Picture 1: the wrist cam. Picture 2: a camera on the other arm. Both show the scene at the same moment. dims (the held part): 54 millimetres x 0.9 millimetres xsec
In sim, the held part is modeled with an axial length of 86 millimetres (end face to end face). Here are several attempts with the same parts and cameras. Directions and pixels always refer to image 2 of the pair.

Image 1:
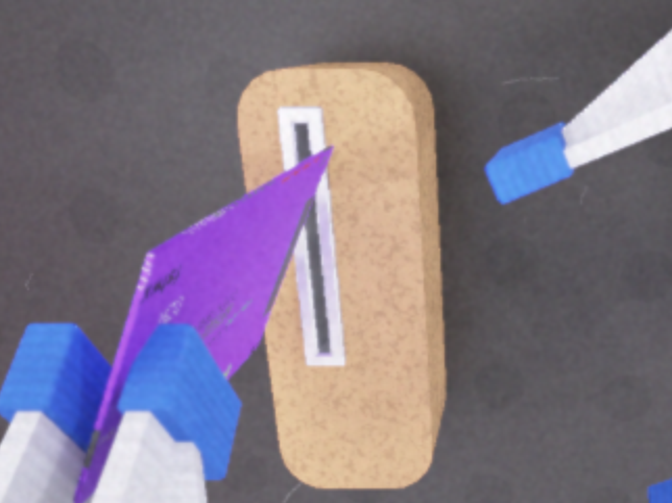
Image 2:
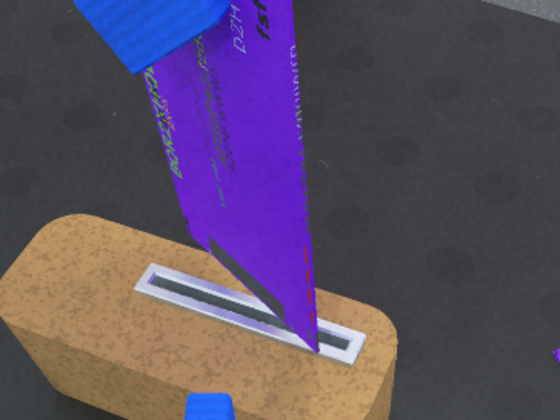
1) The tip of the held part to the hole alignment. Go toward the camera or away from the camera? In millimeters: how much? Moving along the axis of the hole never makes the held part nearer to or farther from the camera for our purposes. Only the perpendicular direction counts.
3.3 mm toward
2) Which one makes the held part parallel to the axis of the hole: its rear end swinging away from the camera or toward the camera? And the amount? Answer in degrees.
3° toward
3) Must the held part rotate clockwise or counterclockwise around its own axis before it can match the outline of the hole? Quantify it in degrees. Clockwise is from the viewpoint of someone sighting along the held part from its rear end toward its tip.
26° counterclockwise
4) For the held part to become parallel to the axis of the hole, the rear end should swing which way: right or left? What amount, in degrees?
0°
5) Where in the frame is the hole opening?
(246, 309)

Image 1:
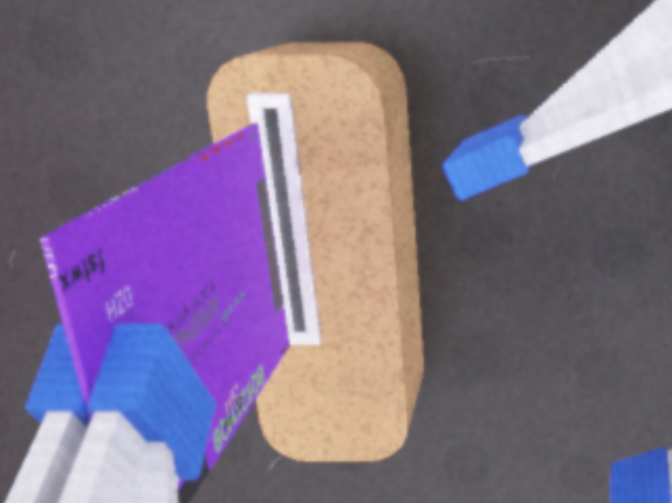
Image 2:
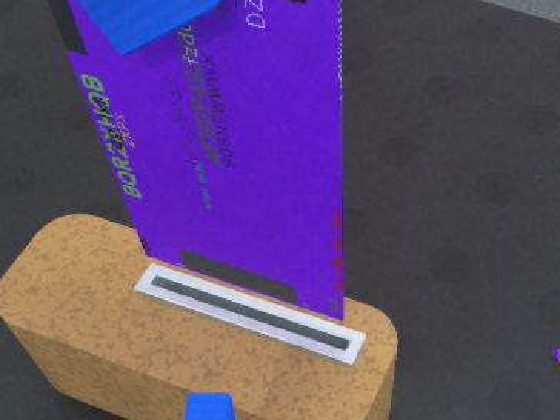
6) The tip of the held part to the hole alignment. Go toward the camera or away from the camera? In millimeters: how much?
0.0 mm
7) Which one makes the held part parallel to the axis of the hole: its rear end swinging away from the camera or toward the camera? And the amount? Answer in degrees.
0°
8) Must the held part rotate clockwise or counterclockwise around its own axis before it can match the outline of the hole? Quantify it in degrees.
0°
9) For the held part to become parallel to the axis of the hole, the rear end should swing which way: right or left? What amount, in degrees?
0°
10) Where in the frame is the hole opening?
(246, 309)

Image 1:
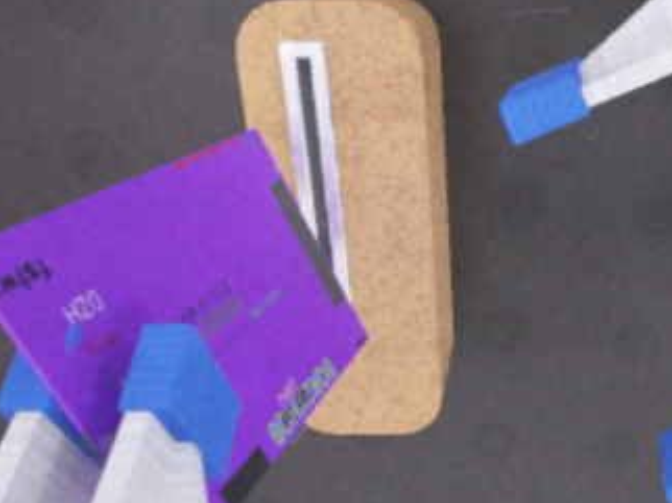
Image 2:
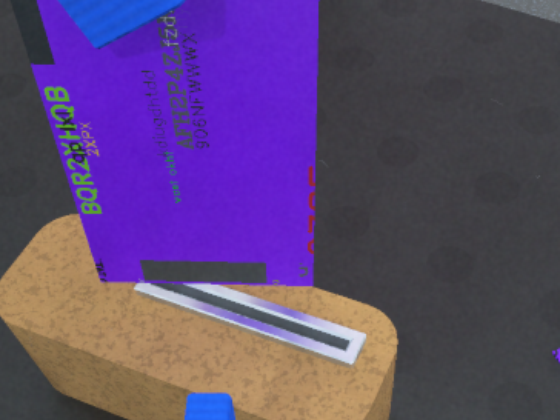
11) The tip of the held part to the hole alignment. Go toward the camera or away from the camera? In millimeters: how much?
7.3 mm toward
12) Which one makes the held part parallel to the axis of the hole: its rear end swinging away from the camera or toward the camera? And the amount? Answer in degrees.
6° toward
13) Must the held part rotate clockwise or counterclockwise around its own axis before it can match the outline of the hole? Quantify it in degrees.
23° clockwise
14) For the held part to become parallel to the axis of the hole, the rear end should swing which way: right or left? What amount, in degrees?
5° left
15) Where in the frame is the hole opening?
(246, 309)

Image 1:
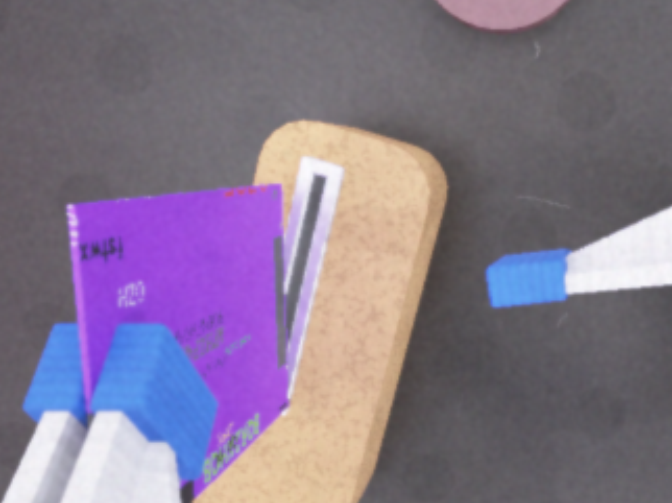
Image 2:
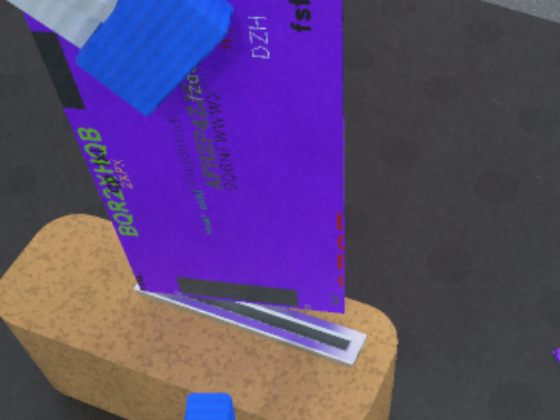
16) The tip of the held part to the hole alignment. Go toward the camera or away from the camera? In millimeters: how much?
2.6 mm toward
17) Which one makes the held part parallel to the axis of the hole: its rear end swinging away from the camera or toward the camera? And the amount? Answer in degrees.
0°
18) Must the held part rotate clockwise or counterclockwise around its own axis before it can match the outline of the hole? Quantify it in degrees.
14° clockwise
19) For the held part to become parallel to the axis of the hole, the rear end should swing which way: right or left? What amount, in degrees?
0°
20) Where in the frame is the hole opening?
(246, 309)
